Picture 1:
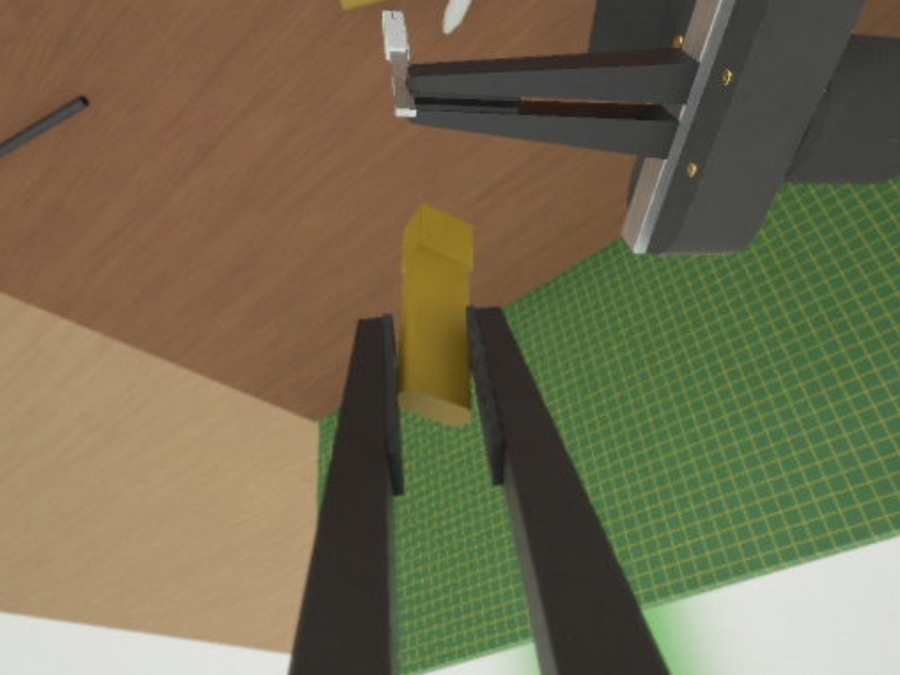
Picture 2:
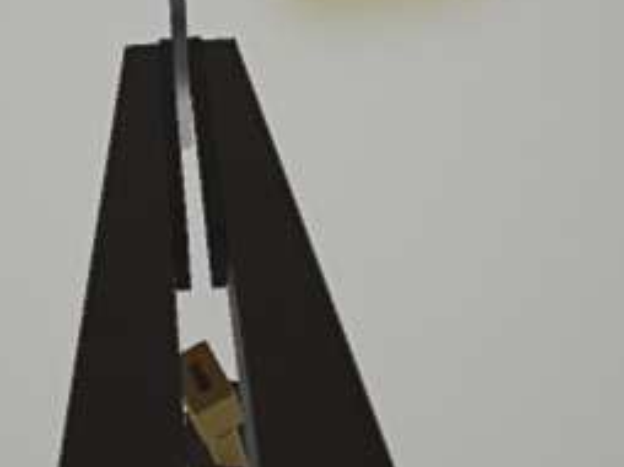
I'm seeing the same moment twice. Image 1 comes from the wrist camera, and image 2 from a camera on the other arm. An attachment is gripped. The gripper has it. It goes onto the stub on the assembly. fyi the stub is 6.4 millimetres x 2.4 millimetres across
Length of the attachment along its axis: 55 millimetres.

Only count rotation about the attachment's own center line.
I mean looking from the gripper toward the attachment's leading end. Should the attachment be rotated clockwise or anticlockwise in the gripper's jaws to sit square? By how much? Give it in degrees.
32° anticlockwise
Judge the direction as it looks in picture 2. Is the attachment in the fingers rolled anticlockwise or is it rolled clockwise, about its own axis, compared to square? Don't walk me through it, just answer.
Anticlockwise
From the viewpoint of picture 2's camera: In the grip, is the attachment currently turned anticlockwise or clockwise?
Anticlockwise
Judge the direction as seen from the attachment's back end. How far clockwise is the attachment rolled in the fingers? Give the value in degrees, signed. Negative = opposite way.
32
